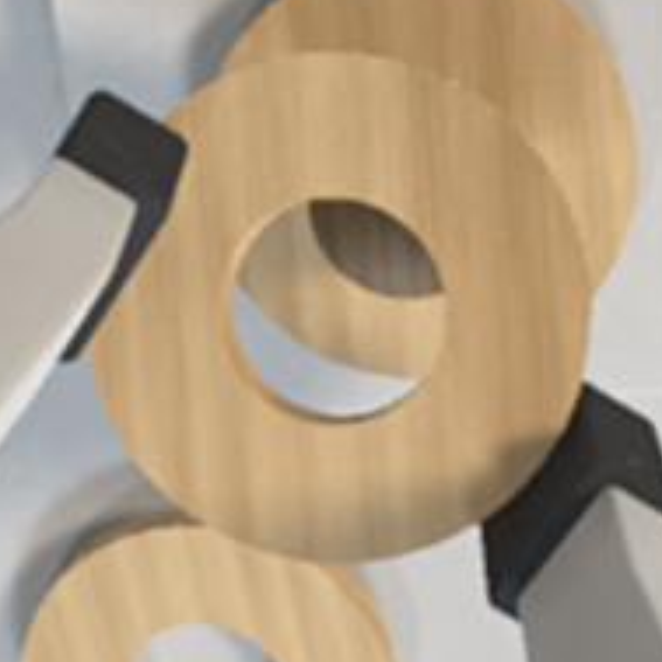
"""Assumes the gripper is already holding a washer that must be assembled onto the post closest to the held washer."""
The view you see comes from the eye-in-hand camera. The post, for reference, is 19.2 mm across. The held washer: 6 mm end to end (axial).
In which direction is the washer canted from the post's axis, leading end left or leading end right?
right
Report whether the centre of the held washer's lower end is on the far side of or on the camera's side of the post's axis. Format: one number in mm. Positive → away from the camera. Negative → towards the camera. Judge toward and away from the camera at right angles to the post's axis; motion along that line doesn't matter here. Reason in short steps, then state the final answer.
Leading end at [341, 305], post at [405, 205]
Gap along the axis ≈ 12.6 mm
Pushed straight on, it lands at [356, 265]
Its miss has a component of 73.7 px away from the camera
Scale that way ≈ 9.86 px/mm
Offset = 73.7 / 9.86 = 7.5 mm
=> 7.5
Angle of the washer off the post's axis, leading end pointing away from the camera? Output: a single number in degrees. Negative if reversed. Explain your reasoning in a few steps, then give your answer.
Leading end at [341, 305]
10 mm back along its center line: [324, 317]
If it were straight, that would be at [327, 340]
The difference has a component of 19.7 px towards the camera
At about 10.94 px/mm, that's 19.7 / 10.94 = 1.8 mm
Its back end leans asin(1.8 / 10) = 10° that way, so its leading end points away from the camera
=> 10
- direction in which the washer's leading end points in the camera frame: [0.13, -0.11, 0.99]
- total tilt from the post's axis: 12°
